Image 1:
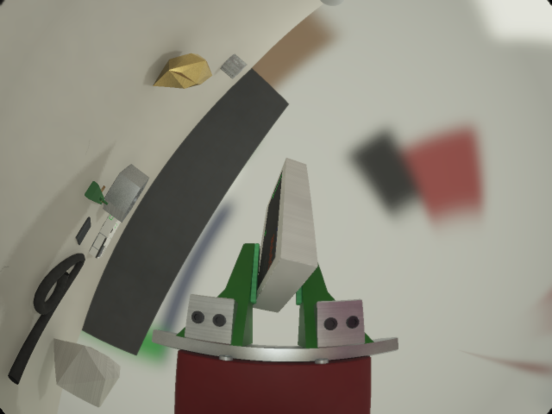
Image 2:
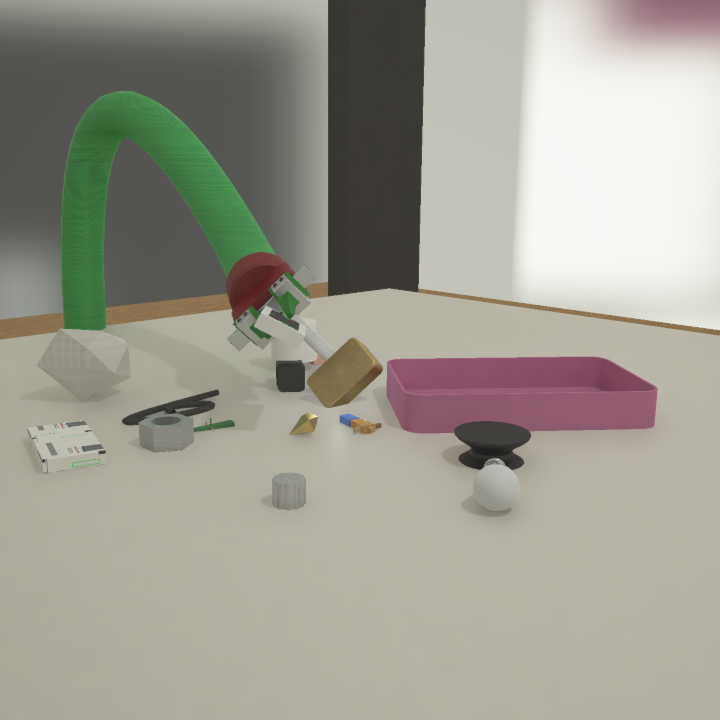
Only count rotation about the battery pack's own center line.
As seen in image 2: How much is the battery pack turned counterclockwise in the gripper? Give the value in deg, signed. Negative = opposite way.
18.1

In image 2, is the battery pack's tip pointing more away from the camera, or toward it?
toward
